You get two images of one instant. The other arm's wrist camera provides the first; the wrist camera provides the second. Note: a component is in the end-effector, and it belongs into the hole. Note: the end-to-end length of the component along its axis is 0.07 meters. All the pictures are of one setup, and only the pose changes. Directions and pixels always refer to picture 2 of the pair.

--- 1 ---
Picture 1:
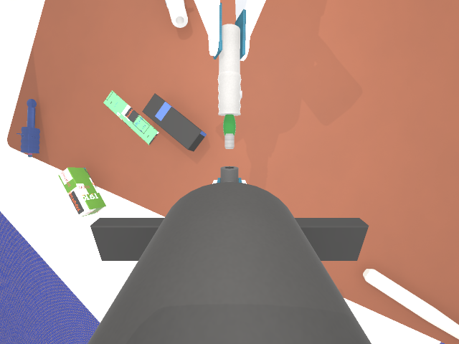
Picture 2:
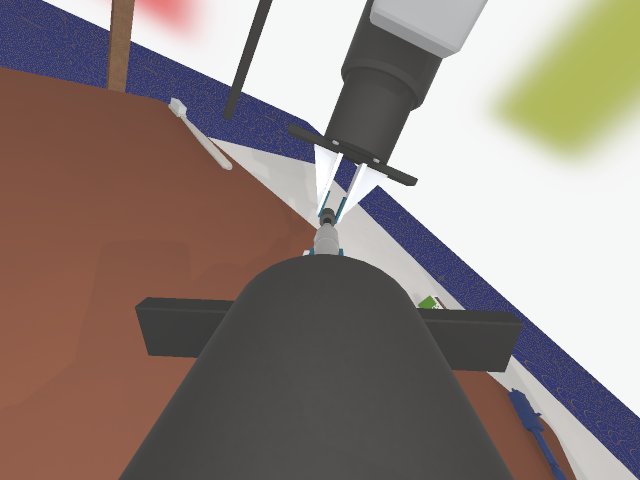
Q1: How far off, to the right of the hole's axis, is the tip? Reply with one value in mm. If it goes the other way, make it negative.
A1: 0.0

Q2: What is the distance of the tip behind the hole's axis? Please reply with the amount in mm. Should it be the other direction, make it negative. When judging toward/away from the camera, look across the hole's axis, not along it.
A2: 0.0

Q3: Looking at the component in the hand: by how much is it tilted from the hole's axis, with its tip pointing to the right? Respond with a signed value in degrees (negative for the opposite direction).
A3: 0

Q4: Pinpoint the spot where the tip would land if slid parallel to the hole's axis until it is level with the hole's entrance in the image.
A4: (327, 221)

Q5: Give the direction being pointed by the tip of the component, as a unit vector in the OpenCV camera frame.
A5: [0.04, -0.33, 0.94]

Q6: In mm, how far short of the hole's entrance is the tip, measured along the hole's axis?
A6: 13.1 mm

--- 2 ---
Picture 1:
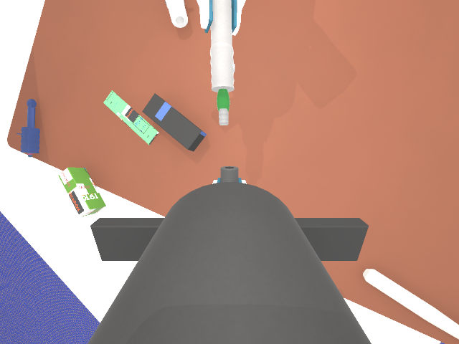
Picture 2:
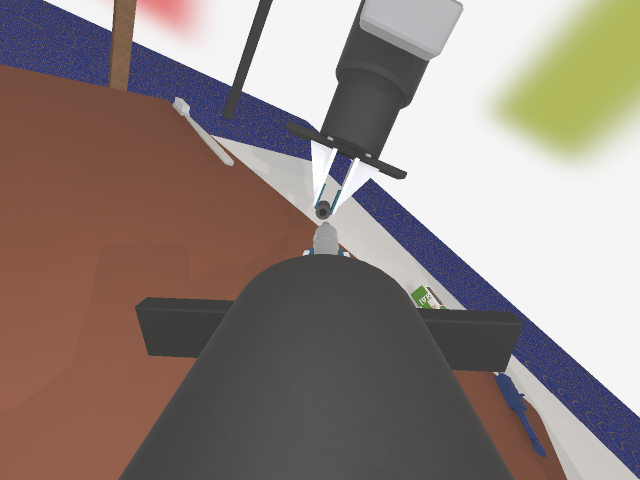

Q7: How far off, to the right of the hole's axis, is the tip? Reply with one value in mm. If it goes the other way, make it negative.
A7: 3.0

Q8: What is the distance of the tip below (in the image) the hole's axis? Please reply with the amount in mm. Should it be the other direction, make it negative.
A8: 2.7

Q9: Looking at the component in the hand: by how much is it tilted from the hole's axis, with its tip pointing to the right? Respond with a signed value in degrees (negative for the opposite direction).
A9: -1

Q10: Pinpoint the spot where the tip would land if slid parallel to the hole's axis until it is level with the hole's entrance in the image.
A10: (326, 215)

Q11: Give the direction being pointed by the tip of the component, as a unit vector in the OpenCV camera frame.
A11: [0.02, -0.35, 0.94]

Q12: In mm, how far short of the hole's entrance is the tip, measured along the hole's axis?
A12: 28.8 mm

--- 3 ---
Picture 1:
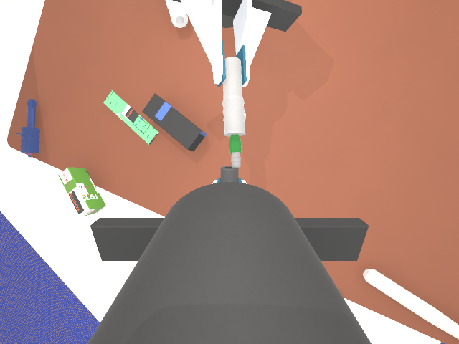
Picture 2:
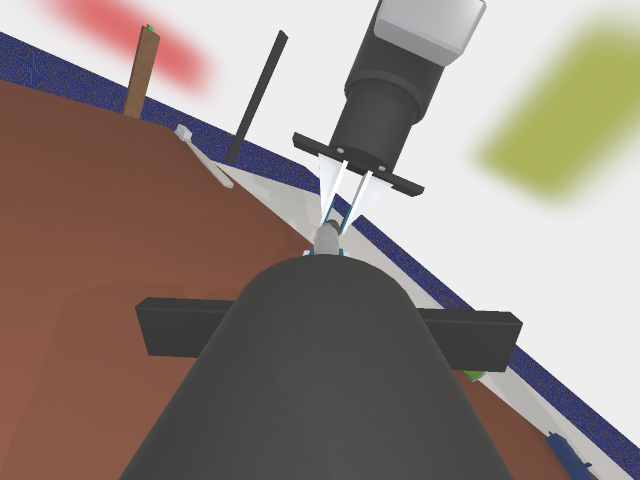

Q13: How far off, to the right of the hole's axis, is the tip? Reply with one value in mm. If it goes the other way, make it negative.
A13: -3.8

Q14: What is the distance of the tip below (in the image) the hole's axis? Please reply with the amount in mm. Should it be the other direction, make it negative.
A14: -3.1

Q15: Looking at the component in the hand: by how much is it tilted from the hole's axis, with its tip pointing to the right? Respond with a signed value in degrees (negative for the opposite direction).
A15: 1

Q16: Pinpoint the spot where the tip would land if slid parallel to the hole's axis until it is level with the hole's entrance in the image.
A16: (327, 226)

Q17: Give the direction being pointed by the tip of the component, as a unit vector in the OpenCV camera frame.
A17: [0.04, -0.33, 0.94]

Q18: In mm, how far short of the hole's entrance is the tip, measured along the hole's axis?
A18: 0.6 mm

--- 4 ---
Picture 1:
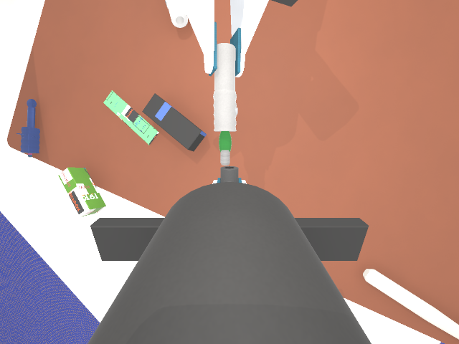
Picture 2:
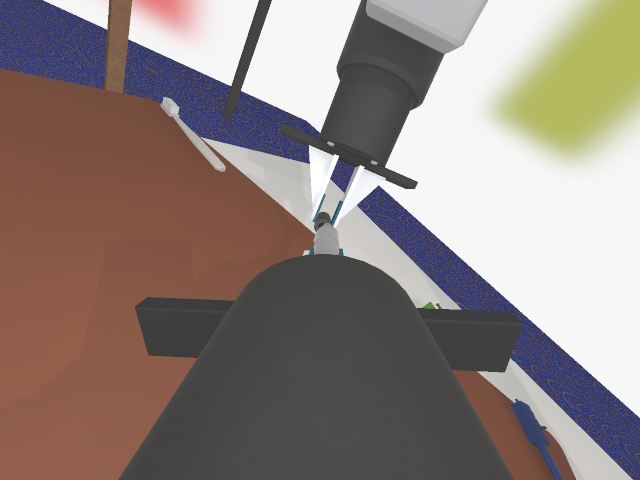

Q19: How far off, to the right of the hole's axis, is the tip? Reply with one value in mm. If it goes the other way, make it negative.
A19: 3.5

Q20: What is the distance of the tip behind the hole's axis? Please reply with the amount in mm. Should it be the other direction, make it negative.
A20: -1.5

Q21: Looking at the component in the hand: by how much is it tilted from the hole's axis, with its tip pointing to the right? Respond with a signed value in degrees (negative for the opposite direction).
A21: 0

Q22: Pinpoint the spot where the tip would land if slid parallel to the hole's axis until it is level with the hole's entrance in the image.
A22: (327, 225)

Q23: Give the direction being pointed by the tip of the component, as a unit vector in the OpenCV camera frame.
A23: [0.04, -0.33, 0.94]

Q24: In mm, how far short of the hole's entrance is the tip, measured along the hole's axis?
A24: 2.5 mm

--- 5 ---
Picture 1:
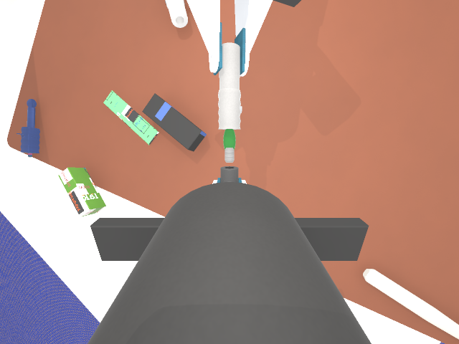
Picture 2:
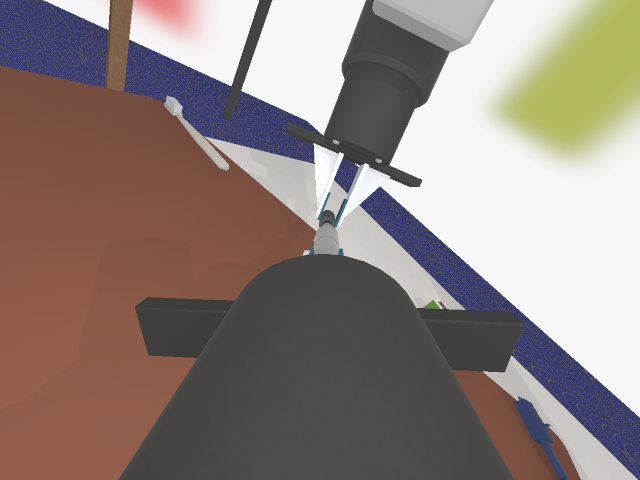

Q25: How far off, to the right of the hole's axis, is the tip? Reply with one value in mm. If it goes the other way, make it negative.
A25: 0.0

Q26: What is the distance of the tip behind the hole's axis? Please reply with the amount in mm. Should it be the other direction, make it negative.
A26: 0.0

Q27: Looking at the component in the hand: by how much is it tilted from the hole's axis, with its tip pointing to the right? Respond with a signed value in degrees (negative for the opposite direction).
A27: 0

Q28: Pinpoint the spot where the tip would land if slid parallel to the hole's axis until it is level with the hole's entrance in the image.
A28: (327, 225)

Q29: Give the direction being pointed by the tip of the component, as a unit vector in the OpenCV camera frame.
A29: [0.04, -0.33, 0.94]

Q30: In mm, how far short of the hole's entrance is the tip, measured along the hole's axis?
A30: 3.8 mm
